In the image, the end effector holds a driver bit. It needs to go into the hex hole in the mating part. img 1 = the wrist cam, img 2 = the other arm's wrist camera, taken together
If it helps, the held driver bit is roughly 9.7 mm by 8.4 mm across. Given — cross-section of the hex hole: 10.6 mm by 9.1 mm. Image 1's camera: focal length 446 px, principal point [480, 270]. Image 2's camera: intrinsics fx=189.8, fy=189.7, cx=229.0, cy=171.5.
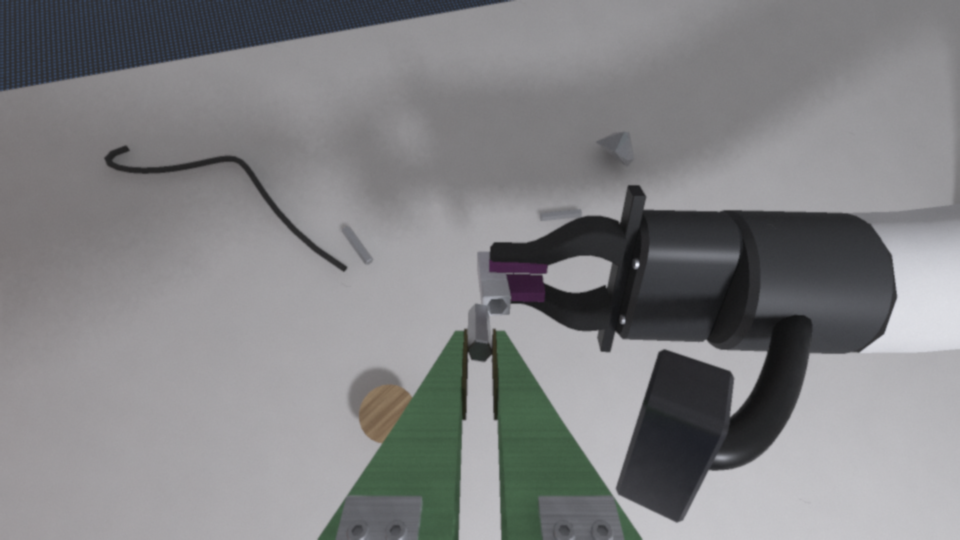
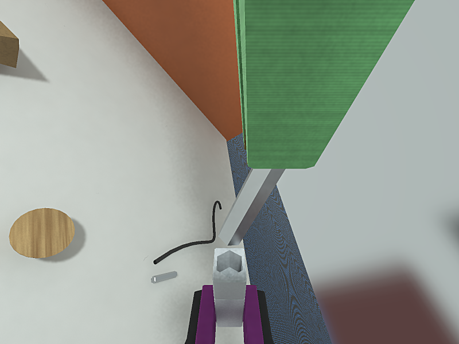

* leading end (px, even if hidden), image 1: [478, 312]
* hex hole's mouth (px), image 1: [496, 306]
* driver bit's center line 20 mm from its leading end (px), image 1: [479, 327]
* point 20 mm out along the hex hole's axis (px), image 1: [501, 335]
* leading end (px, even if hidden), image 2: [229, 237]
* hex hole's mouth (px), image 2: [229, 263]
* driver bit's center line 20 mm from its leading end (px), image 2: [250, 199]
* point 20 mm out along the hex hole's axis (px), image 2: [229, 225]
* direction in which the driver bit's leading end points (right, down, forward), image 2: [-0.36, 0.81, 0.47]
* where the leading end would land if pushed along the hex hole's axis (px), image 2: [229, 242]
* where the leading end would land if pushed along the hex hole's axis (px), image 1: [478, 307]
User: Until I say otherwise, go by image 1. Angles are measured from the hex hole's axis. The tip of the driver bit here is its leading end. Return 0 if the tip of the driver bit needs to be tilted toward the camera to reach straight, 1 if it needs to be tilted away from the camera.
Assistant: 0
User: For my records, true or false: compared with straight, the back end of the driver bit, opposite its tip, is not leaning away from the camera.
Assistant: True
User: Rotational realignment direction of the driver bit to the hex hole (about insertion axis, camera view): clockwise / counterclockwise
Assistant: counterclockwise
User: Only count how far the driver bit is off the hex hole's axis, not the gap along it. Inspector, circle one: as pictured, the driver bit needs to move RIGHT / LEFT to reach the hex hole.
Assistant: Right
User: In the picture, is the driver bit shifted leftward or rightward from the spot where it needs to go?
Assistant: It's shifted leftward.
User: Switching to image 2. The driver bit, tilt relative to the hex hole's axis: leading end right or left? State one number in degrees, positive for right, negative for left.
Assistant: -21
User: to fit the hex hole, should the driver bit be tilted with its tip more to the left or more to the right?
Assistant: right
